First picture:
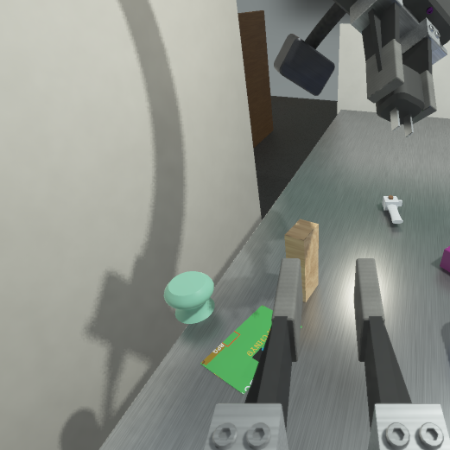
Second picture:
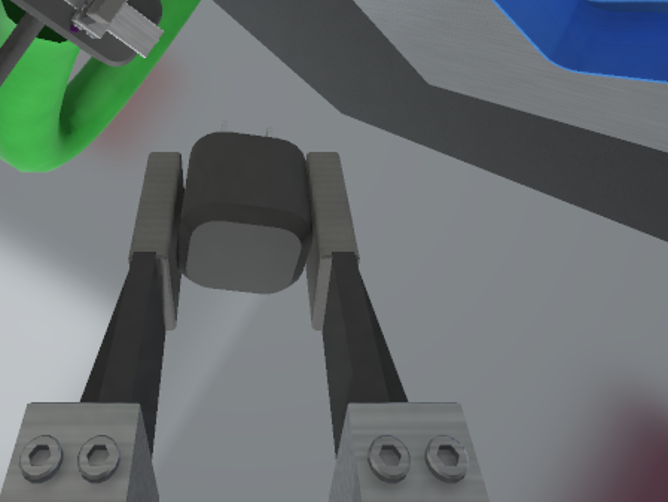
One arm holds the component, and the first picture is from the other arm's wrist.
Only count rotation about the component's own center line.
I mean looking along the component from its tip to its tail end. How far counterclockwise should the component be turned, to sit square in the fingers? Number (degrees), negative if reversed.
-9
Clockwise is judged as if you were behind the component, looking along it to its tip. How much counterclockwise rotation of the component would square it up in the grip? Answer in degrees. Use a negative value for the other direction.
9
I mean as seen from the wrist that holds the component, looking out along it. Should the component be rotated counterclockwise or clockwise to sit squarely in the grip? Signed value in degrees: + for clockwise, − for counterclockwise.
-9
